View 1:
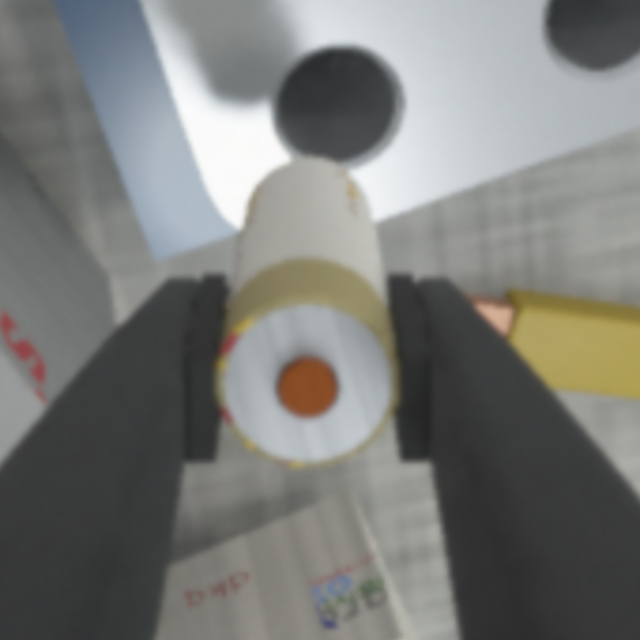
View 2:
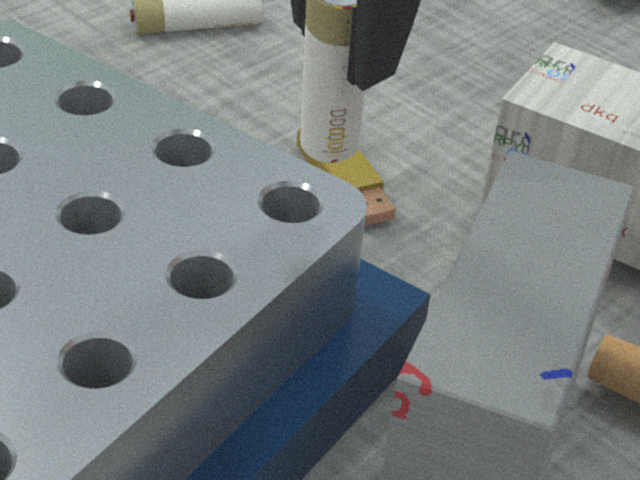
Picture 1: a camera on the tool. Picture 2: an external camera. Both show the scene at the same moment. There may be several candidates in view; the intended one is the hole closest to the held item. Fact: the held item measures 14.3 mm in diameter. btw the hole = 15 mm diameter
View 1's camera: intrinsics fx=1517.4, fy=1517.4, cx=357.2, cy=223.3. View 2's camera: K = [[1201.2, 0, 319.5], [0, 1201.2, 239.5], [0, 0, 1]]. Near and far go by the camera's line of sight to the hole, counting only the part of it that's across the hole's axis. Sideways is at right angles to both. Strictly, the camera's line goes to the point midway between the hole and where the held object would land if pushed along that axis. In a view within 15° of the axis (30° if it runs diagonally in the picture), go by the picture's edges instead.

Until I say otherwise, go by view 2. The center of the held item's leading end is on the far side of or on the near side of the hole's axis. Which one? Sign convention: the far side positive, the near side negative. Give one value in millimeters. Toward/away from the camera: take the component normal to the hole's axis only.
-3.0
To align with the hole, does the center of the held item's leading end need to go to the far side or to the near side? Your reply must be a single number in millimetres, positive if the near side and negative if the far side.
-3.0
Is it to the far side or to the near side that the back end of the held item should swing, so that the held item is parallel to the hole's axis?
far side
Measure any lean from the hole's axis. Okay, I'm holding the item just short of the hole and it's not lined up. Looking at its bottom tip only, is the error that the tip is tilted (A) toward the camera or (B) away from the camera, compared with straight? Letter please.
B
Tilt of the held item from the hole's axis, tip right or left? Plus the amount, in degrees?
1 deg right
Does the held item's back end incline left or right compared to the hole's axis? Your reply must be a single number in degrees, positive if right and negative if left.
-1
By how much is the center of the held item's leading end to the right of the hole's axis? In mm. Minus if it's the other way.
8.3
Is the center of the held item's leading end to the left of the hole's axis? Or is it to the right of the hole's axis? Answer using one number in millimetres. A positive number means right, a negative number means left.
8.3
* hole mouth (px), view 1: (338, 109)
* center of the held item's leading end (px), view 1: (307, 220)
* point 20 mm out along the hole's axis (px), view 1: (373, 171)
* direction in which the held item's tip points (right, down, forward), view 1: [-0.03, -0.26, 0.97]
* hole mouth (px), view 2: (291, 201)
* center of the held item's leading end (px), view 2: (329, 140)
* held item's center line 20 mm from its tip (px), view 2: (334, 83)
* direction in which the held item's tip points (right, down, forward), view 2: [-0.04, 0.58, 0.81]
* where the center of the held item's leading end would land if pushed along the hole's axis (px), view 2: (323, 211)
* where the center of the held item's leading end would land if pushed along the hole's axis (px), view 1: (276, 146)
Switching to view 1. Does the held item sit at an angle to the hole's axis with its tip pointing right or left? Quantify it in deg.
5 deg right
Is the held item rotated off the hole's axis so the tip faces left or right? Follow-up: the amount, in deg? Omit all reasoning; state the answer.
5 deg right
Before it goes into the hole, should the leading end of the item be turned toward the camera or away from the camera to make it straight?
toward
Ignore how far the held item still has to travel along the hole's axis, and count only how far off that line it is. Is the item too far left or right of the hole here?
left
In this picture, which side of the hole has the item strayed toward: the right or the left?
It has strayed toward the left.
